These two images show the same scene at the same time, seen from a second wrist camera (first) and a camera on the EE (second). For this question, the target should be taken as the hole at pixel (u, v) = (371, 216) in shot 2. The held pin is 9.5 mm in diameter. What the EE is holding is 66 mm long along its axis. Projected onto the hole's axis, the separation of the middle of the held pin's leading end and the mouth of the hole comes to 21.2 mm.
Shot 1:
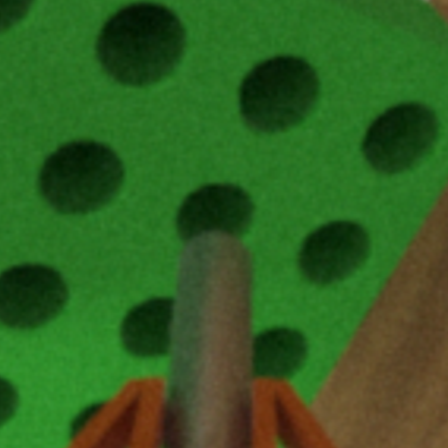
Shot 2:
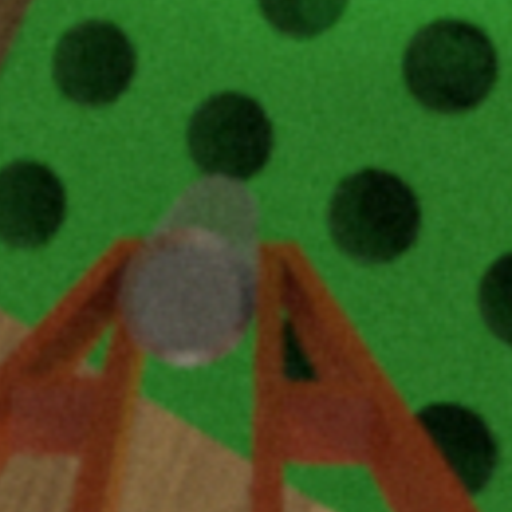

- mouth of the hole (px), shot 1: [83, 180]
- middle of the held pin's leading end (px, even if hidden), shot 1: [216, 258]
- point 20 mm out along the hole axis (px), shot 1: [105, 260]
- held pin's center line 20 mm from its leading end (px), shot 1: [211, 359]
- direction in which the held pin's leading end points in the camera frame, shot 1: [-0.02, -0.61, 0.79]
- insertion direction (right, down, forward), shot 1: [-0.27, -0.59, 0.77]
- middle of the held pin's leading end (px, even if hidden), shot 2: [217, 217]
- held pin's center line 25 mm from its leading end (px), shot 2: [209, 239]
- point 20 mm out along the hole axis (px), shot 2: [339, 231]
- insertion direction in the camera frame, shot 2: [0.27, 0.05, 0.96]
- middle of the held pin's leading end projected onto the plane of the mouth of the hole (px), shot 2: [263, 203]
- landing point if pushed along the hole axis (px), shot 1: [182, 175]
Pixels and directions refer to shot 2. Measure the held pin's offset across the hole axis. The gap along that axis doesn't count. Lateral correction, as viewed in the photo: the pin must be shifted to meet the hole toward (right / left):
Right
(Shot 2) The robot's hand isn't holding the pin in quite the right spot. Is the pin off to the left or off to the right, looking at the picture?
It's off to the left.
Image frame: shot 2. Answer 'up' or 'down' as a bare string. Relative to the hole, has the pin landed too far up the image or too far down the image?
up
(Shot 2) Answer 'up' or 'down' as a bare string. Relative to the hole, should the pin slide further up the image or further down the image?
down
